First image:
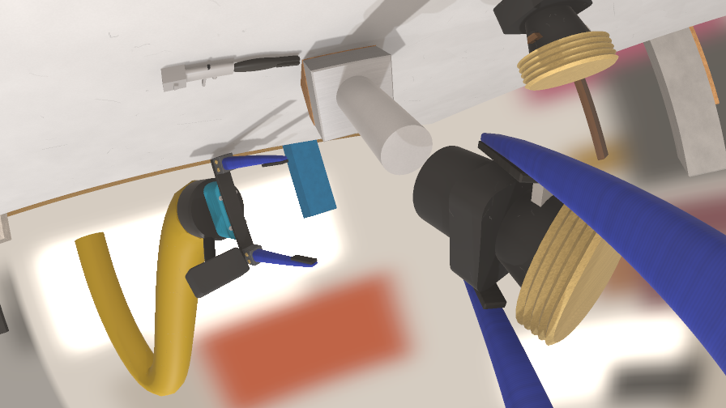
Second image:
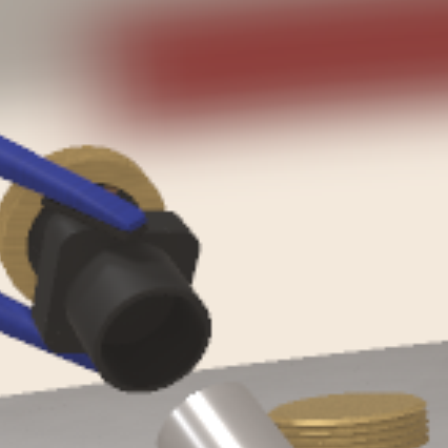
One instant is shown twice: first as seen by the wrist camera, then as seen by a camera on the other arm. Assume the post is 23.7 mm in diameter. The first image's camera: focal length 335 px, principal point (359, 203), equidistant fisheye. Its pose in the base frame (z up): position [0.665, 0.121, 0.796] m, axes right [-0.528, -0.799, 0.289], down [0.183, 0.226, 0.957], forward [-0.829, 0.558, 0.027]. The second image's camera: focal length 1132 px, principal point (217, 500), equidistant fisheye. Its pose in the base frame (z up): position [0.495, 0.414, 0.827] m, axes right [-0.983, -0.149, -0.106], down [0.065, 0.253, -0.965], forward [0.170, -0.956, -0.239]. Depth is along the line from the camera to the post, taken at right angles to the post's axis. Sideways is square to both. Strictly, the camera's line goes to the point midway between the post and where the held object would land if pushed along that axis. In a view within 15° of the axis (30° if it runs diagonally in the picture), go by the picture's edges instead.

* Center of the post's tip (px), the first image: (407, 151)
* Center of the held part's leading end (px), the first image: (444, 184)
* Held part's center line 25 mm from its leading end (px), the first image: (497, 213)
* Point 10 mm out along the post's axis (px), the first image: (418, 163)
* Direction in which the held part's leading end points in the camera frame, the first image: [-0.50, -0.39, 0.78]
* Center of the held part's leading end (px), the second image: (153, 342)
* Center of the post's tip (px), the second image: (204, 421)
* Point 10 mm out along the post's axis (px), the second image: (181, 389)
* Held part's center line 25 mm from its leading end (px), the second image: (118, 288)
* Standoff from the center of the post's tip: 25.9 mm
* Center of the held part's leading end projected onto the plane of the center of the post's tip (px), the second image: (211, 420)
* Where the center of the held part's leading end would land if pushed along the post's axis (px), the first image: (412, 148)

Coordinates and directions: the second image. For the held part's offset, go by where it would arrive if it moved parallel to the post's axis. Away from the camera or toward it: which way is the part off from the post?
away

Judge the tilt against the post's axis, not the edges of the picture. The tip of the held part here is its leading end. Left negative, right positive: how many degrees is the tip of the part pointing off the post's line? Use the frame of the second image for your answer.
-2°

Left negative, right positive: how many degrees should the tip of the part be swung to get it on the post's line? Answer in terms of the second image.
2°

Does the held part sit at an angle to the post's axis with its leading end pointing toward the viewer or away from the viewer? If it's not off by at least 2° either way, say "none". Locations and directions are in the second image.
Toward

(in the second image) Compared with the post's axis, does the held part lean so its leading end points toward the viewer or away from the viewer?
Toward

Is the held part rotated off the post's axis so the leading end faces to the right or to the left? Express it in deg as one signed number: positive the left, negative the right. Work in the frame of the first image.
+16

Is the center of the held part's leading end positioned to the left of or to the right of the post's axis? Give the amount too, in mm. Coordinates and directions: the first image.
Right, 2.0 mm

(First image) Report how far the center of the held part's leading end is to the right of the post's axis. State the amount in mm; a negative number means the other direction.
+2.0
